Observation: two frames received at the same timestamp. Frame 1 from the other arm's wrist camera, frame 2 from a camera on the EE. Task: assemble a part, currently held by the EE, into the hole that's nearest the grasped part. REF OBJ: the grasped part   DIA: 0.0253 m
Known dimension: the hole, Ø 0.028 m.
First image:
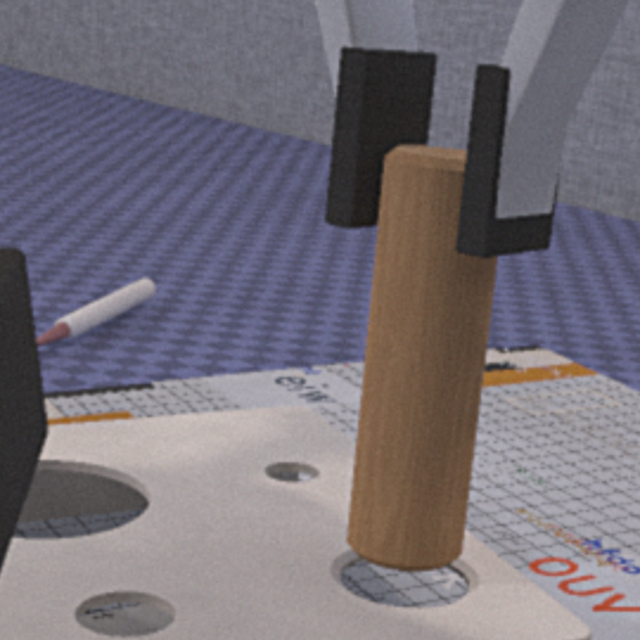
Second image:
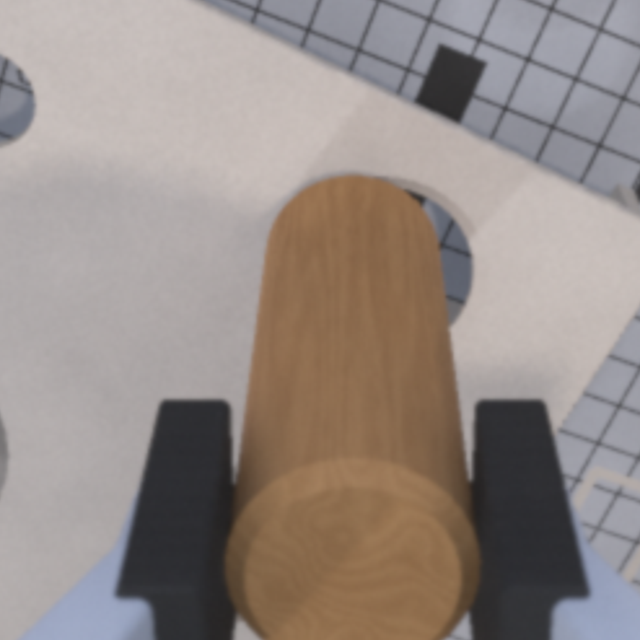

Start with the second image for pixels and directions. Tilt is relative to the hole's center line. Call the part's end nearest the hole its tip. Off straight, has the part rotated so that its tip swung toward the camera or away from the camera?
Away from the camera
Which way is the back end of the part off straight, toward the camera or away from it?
Toward the camera, by 3°.
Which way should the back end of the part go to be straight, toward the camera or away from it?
Away from the camera, by 3°.
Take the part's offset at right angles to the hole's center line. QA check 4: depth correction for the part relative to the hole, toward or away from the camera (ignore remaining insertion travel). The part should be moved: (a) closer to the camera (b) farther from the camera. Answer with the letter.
b
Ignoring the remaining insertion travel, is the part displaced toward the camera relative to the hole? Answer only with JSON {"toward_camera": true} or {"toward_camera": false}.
{"toward_camera": true}
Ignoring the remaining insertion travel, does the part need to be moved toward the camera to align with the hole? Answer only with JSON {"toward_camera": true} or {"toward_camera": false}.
{"toward_camera": false}
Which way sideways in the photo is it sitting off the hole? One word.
left
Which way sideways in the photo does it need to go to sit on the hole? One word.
right
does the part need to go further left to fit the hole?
no
